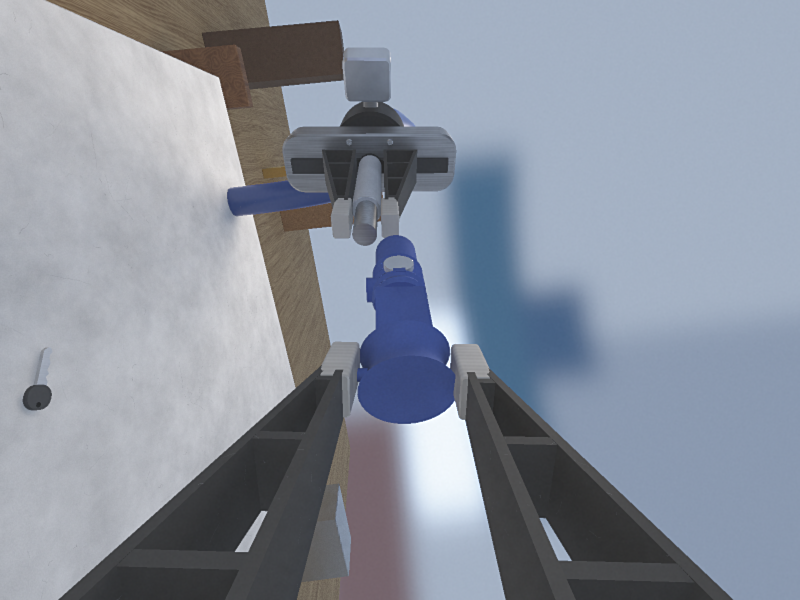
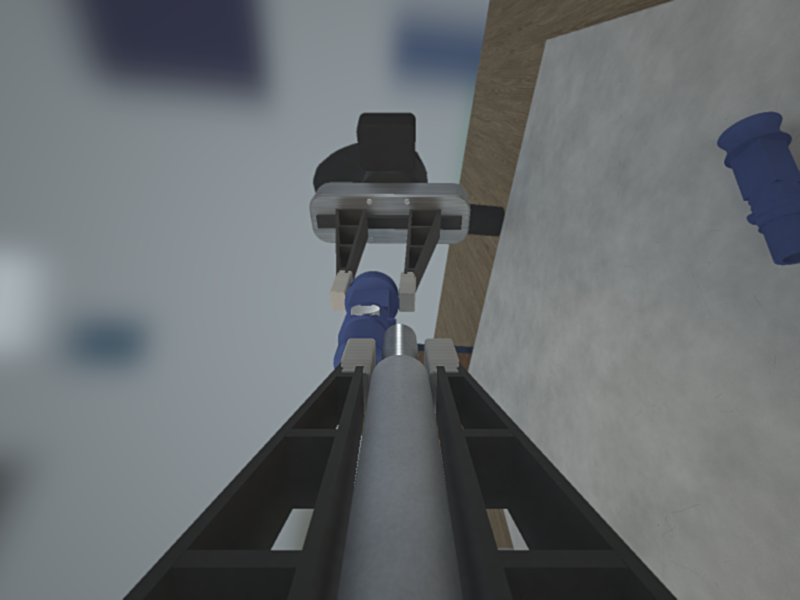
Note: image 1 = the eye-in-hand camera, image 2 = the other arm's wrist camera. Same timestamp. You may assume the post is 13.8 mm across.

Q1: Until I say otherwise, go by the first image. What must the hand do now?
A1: Move the gripped attachment 17.4 mm left and 10.9 mm closer to the camera. Then push it straight on.
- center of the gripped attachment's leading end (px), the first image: [395, 253]
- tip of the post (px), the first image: [364, 234]
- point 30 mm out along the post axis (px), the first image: [362, 261]
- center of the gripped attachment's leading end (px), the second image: [359, 363]
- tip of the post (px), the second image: [400, 339]
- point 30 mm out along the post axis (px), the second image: [400, 315]
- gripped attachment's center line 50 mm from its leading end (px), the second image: [368, 322]
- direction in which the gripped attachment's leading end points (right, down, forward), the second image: [0.01, 0.30, -0.96]
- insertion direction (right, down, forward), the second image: [0.00, 0.29, -0.96]
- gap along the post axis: 0.5 mm
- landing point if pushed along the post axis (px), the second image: [359, 364]
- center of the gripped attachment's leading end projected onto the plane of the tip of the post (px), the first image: [395, 252]
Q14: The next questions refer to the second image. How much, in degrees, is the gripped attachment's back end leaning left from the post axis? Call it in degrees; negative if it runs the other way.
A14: 1
